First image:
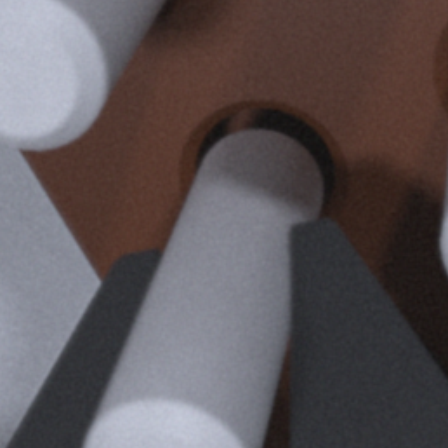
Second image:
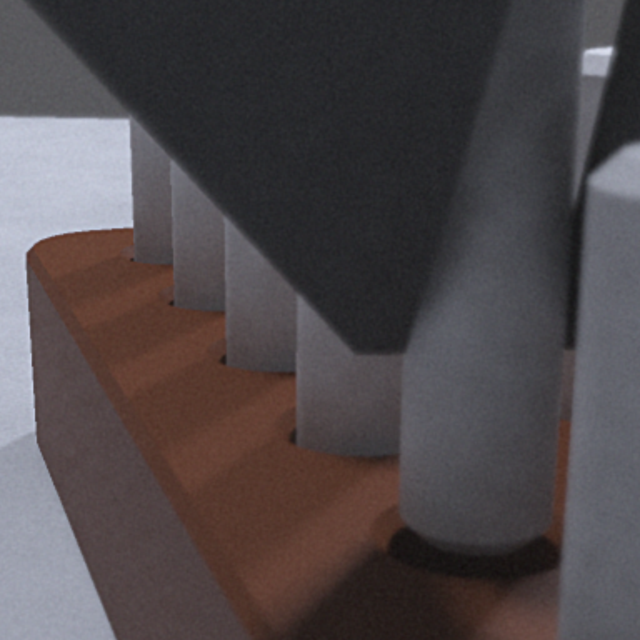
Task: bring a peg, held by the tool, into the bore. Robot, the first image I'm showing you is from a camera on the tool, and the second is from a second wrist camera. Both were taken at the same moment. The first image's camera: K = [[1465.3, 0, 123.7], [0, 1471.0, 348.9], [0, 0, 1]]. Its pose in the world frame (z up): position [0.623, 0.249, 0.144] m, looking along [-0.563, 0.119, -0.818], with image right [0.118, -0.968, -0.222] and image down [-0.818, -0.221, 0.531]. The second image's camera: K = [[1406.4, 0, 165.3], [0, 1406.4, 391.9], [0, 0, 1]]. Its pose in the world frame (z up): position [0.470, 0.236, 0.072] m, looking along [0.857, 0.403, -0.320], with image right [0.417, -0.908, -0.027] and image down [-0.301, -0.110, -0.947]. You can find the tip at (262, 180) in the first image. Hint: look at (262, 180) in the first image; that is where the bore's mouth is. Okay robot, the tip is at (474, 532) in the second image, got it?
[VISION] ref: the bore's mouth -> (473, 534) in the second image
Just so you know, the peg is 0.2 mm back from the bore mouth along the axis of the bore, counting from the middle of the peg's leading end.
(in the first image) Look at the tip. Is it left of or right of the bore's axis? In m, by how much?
0.0000 m
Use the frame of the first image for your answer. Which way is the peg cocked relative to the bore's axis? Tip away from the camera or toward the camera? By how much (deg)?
0°
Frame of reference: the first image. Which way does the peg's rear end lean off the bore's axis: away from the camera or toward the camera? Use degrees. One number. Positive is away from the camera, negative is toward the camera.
0
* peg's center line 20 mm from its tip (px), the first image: (224, 295)
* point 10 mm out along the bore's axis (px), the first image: (244, 233)
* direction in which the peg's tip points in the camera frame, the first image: [0.22, -0.53, 0.82]
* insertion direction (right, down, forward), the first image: [0.22, -0.53, 0.82]
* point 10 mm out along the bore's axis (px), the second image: (479, 405)
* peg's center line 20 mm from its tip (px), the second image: (486, 265)
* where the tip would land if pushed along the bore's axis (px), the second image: (473, 534)
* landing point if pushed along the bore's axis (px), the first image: (262, 179)
